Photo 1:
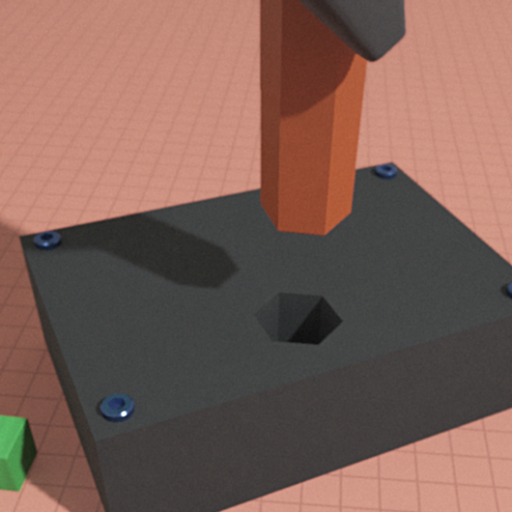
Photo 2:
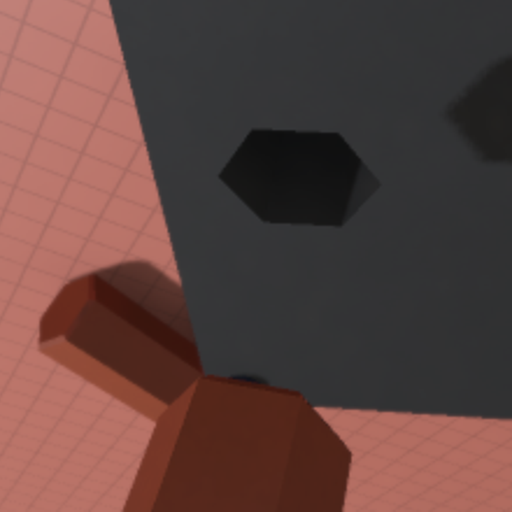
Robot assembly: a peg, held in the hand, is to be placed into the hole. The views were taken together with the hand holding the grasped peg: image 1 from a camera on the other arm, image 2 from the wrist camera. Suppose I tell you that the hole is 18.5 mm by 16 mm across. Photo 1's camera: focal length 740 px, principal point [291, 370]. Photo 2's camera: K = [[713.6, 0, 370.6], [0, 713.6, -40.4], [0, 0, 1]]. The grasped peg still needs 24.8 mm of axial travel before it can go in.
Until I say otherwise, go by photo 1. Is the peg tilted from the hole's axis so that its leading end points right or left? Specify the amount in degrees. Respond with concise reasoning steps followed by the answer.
Leading end at [305, 211]
30 mm back along its center line: [313, 50]
If it were straight, that would be at [315, 41]
The difference has a component of 1.4 px left
At about 6.54 px/mm, that's 1.4 / 6.54 = 0.2 mm
Its tail end leans asin(0.2 / 30) = 0° that way
=> 0°
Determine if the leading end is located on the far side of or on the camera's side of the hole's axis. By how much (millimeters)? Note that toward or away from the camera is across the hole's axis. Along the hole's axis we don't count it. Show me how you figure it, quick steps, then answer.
Photo 1: leading end at [305, 211], hole at [298, 317]
Photo 2: leading end at [257, 424], hole at [299, 180]
Let g be the gap along the axis, d the offset away from photo 1's camera, and s the offset to the right in photo 1
s ≈ 0.1 mm
In photo 1 it looks 19.3 mm out along the axis: 0.78 g + 0.63 d = 19.3
In photo 2 it looks 0.0 mm across the axis (right is positive): 0.95 d - 0.32 s = 0.0
Solving: g = 24.7 mm, d = 0.0 mm
=> 0.0 mm
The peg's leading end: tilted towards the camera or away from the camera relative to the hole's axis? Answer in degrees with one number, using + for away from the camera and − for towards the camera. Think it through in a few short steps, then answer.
If it were straight, the peg would be seen about 59° from end-on
It's seen about 53° from end-on
Its tail end leans 59 - 53 = 6° towards the camera, so its leading end points away from the camera
=> 6
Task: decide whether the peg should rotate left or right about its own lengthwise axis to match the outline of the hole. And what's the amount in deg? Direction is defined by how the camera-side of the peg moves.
2° right
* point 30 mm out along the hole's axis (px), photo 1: [306, 185]
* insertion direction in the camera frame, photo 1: [-0.04, 0.73, 0.68]
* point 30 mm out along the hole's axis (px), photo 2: [243, 497]
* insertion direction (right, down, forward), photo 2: [0.06, -0.56, 0.83]
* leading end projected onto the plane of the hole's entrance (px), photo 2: [299, 181]
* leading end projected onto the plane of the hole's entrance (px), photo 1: [298, 317]
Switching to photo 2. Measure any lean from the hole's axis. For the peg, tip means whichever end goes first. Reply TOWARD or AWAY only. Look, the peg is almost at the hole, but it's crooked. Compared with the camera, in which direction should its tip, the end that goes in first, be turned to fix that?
TOWARD
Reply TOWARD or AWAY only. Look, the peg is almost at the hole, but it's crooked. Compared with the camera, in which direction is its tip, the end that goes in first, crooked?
AWAY
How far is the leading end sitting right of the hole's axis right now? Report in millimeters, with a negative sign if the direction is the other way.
0.0
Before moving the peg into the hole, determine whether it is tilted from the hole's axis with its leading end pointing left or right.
right
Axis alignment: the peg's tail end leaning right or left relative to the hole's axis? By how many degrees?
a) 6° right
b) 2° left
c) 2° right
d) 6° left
d
